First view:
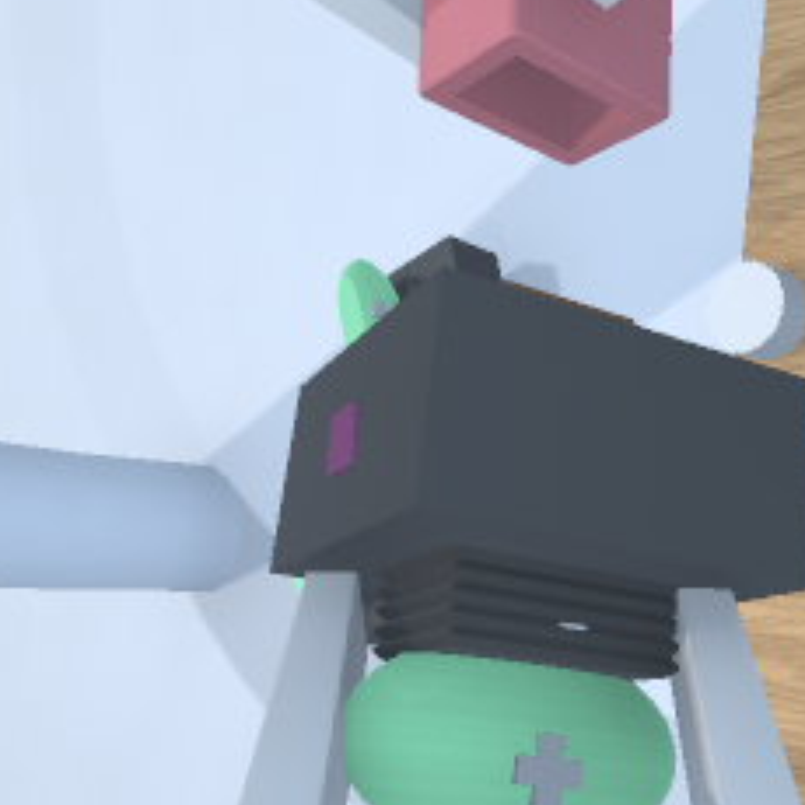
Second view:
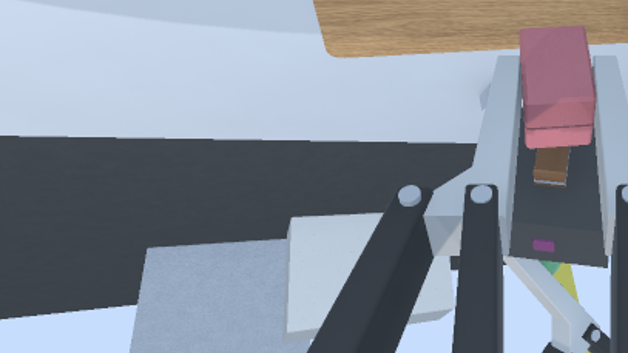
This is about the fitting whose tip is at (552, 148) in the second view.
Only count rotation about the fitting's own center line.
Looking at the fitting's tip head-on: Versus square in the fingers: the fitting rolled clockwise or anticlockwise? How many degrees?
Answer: 29 deg anticlockwise
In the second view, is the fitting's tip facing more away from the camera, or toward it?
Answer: toward
